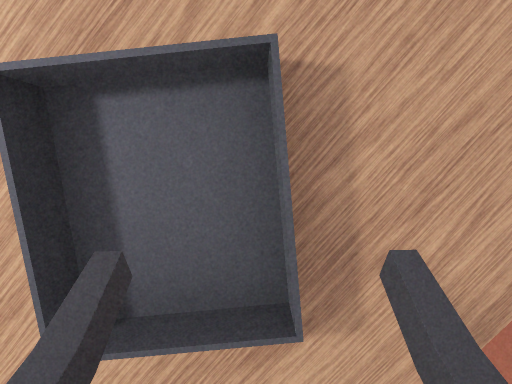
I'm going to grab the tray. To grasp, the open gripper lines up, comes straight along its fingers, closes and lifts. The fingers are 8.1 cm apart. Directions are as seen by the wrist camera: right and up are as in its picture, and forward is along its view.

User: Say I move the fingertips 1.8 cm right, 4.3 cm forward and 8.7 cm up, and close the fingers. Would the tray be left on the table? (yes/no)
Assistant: yes

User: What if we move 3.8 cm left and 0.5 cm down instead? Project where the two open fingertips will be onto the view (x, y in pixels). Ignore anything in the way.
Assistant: (6, 281) and (262, 279)

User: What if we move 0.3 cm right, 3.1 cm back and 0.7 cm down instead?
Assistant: (79, 332) and (458, 330)

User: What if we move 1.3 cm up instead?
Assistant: (127, 224) and (383, 223)

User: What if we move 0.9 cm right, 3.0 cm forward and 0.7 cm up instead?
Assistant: (180, 230) and (376, 229)

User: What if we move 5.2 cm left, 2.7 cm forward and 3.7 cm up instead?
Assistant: (29, 158) and (228, 157)

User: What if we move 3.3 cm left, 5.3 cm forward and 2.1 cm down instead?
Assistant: (108, 280) and (272, 279)

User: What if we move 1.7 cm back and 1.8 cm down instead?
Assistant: (99, 350) and (411, 348)
